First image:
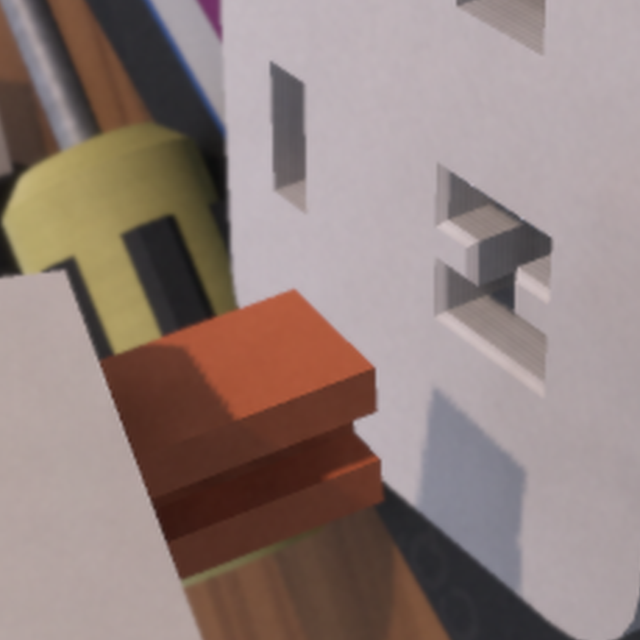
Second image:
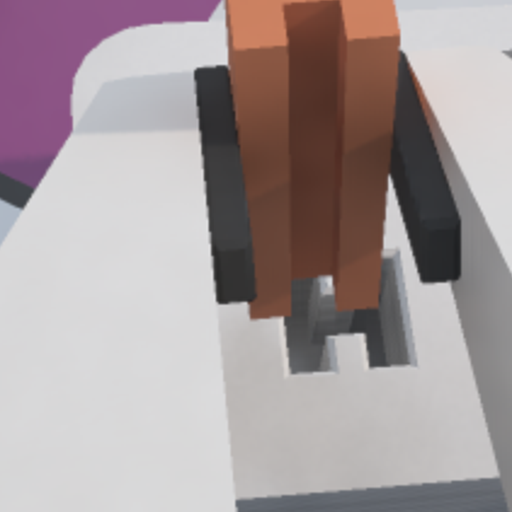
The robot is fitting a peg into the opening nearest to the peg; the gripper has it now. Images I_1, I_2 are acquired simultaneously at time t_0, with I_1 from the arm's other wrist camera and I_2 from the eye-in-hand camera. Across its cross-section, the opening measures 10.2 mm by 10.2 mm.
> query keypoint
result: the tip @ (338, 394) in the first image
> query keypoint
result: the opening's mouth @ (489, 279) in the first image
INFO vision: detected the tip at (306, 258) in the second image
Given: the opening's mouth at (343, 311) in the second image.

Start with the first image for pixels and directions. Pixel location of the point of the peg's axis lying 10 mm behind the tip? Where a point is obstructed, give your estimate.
(191, 450)

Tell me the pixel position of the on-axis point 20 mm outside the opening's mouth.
(212, 386)

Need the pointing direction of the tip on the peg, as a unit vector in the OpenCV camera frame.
[0.91, -0.35, 0.23]

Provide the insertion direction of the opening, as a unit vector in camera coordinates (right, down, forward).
[0.87, -0.35, 0.33]

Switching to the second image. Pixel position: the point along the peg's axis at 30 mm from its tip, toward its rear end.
(307, 17)

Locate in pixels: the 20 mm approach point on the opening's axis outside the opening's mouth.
(368, 203)

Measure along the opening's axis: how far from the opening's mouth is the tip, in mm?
11.2 mm

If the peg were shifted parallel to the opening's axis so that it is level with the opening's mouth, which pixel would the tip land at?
(296, 315)

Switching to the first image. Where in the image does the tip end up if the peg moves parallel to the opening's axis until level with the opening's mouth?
(488, 335)

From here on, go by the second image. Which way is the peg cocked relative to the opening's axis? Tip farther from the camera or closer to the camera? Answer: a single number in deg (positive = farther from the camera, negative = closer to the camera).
-4

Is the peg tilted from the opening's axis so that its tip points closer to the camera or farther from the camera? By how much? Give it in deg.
closer, 4 degrees

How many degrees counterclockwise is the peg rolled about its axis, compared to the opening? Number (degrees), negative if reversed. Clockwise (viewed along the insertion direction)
0

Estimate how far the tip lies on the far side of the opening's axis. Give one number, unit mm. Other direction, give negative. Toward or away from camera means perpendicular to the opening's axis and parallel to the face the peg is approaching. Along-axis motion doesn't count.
-1.2

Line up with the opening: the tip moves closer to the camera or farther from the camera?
farther

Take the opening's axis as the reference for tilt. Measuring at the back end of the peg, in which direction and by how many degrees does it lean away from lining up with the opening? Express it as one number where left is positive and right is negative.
+5°

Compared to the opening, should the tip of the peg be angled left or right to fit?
Left.

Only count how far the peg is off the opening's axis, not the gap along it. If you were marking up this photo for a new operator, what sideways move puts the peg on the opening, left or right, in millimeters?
Right, 3.8 mm

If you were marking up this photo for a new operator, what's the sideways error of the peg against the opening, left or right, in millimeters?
Left, 3.8 mm
